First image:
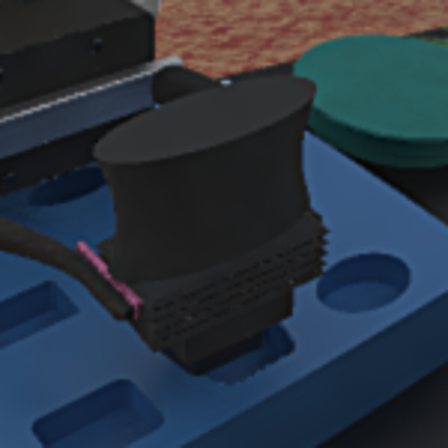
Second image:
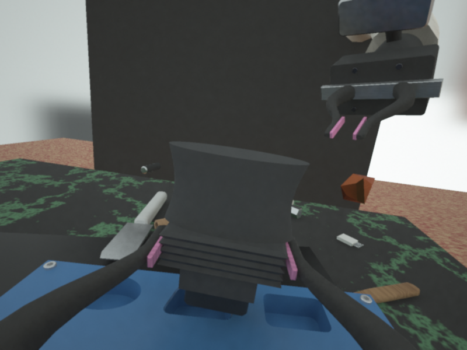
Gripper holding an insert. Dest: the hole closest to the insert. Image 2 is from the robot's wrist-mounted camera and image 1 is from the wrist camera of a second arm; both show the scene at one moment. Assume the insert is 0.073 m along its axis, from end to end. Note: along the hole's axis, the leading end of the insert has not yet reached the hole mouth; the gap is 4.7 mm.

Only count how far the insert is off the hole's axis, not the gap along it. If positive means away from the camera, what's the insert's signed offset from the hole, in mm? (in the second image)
-2.5 mm
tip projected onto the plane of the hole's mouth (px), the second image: (216, 305)
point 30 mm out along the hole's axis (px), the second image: (204, 248)
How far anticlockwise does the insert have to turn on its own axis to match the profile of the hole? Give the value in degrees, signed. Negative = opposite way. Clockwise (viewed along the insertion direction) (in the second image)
5
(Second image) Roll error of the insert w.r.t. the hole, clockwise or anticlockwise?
clockwise
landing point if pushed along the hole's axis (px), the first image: (214, 356)
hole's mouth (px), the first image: (243, 347)
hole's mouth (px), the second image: (200, 301)
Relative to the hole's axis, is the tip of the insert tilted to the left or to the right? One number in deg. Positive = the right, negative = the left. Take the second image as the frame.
-2
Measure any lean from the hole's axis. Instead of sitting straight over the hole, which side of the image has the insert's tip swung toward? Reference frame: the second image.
Left
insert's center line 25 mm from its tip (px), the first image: (214, 277)
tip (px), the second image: (217, 298)
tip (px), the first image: (215, 344)
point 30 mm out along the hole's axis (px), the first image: (248, 266)
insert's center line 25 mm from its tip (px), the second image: (223, 254)
